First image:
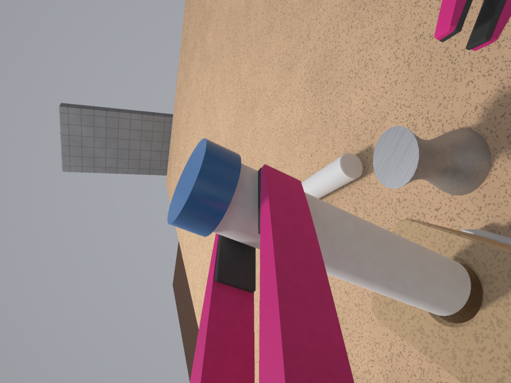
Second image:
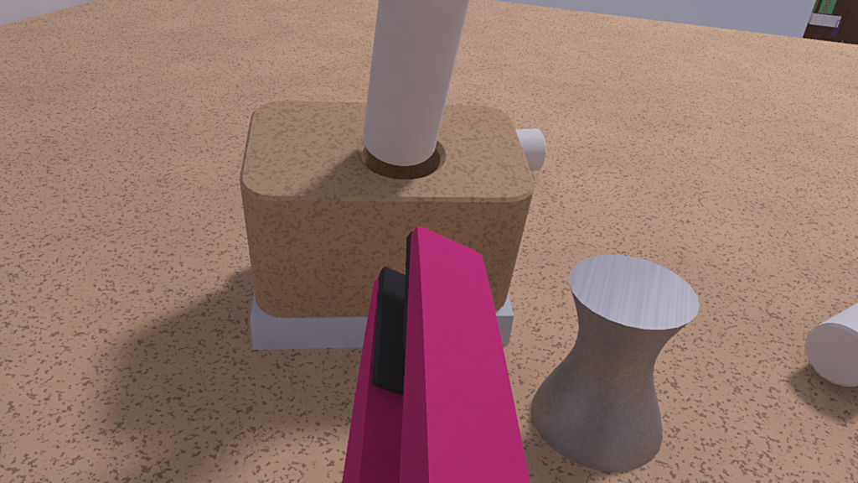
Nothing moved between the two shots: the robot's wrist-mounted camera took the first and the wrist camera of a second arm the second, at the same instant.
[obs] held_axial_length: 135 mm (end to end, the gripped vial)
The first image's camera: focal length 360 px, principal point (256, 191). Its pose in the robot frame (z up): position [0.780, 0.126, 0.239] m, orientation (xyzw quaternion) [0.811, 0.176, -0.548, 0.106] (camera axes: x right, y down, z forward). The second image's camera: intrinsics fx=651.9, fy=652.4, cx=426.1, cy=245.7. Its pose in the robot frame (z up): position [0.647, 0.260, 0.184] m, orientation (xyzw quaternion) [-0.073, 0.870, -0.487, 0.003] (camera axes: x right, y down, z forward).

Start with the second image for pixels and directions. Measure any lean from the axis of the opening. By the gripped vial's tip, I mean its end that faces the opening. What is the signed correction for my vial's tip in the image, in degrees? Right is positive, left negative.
4°
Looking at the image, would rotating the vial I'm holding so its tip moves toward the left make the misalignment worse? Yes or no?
Yes
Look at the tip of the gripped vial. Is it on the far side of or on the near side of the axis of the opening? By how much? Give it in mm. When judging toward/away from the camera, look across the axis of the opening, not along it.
Near side, 1.8 mm
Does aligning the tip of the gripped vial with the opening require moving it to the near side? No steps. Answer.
No
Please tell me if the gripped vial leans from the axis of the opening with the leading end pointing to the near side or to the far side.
Far side
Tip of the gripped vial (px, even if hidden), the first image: (445, 287)
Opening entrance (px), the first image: (450, 290)
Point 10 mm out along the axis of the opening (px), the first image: (436, 288)
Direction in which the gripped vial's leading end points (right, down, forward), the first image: [0.86, 0.37, 0.35]
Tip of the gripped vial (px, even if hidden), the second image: (399, 141)
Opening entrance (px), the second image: (401, 152)
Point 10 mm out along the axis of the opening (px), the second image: (403, 129)
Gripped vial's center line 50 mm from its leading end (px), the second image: (419, 24)
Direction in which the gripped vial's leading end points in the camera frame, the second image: [-0.16, 0.61, 0.78]
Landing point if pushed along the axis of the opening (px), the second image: (398, 154)
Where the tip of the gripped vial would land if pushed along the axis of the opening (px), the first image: (453, 288)
